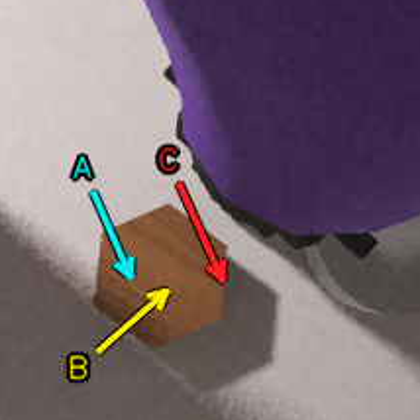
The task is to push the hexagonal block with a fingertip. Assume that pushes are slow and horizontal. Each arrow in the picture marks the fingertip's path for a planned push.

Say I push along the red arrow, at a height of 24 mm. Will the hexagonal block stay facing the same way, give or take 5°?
No
